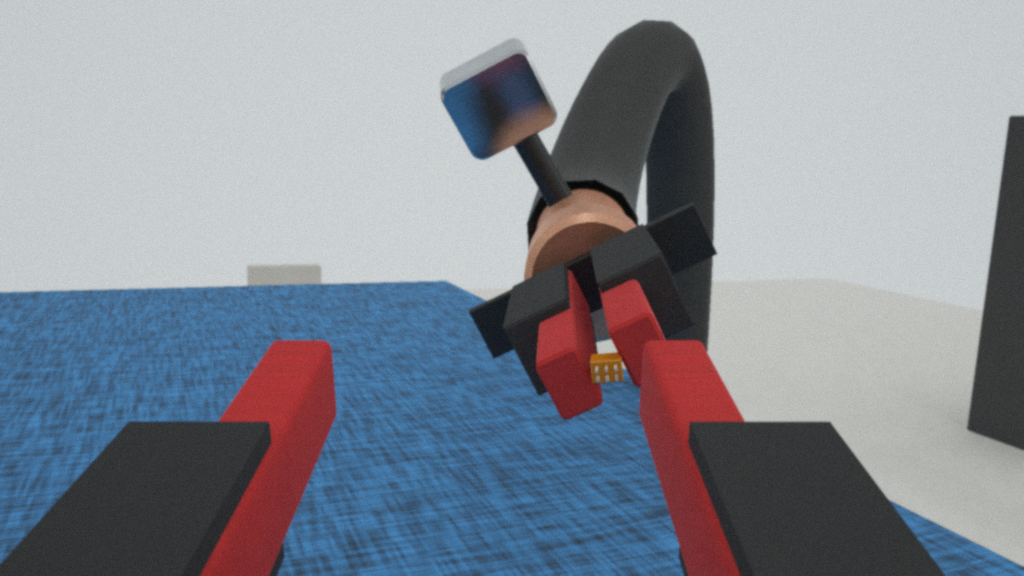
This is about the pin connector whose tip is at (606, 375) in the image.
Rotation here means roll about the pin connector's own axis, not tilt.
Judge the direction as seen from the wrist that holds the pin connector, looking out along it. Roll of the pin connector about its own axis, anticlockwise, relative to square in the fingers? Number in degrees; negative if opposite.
+20
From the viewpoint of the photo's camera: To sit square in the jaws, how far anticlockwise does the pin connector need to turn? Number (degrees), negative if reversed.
+20
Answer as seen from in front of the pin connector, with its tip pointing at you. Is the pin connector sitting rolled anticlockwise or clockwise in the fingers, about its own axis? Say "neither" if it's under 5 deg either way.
clockwise
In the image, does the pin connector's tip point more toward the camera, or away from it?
toward
